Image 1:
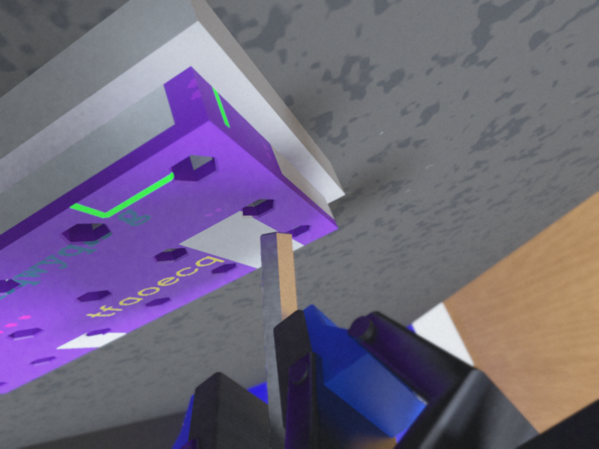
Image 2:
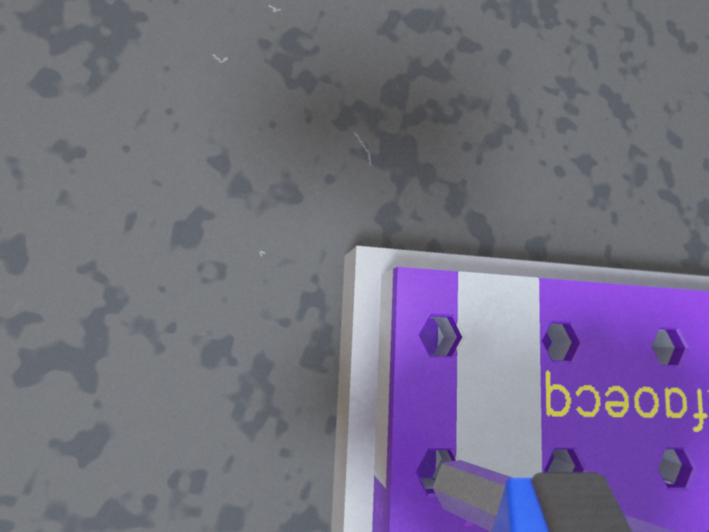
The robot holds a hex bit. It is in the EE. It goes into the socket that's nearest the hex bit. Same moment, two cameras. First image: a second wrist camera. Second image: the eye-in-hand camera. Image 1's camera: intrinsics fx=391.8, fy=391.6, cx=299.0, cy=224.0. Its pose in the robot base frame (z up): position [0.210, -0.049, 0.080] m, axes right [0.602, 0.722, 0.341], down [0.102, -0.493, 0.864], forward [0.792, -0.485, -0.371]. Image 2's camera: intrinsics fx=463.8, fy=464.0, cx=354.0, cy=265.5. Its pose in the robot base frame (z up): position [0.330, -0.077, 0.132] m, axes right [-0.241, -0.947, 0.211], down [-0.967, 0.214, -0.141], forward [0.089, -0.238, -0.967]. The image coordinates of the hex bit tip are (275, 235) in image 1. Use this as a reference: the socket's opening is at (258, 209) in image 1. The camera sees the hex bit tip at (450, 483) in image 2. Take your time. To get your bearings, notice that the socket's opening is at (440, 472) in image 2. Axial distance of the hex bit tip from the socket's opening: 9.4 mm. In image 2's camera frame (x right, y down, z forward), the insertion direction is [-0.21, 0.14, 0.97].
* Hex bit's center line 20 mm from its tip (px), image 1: (279, 309)
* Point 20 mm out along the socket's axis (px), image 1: (281, 273)
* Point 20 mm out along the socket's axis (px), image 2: (483, 504)
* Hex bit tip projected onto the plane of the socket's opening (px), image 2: (432, 469)
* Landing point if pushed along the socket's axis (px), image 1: (265, 206)
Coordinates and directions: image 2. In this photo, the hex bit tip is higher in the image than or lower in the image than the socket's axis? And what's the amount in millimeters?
Higher, 0.6 mm
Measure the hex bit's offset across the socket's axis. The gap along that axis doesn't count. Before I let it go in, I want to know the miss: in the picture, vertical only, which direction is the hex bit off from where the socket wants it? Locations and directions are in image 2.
Up
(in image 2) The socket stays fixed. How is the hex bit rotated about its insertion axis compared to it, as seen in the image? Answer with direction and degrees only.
counterclockwise 3 degrees
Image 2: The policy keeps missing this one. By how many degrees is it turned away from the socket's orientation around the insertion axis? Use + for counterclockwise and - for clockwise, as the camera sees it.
3°
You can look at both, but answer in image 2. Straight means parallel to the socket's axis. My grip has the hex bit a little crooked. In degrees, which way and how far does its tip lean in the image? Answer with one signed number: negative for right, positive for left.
17°
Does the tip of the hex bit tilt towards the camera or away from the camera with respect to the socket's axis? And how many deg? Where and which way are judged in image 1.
Towards, 7 degrees
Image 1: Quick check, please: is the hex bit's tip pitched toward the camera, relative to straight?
Yes
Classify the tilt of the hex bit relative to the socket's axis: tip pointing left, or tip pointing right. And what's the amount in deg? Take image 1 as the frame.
Right, 16 degrees
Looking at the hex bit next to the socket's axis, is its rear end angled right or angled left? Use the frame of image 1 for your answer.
Left
